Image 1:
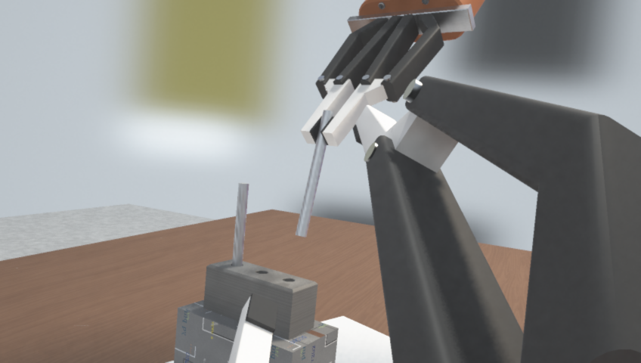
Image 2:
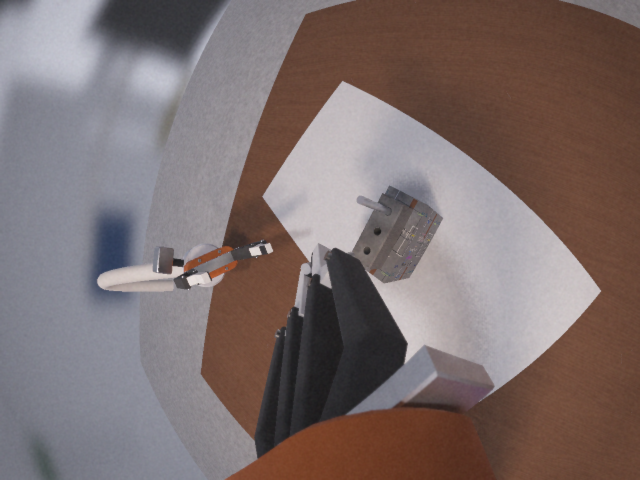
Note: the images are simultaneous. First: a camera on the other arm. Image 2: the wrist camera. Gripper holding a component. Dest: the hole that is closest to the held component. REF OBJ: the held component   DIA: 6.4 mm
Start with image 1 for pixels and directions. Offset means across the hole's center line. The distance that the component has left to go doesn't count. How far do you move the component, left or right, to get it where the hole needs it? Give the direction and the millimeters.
4.7 mm left
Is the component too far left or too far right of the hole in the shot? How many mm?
Right, 4.7 mm
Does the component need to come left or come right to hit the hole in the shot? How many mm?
Left, 4.7 mm
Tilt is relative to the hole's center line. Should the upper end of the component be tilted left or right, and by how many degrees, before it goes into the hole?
Left, 7 degrees
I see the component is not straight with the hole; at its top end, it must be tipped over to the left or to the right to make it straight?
It must be tipped to the left.
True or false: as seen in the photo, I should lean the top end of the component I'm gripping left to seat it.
True
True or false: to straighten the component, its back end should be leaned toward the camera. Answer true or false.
true
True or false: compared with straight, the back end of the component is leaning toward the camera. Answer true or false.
false
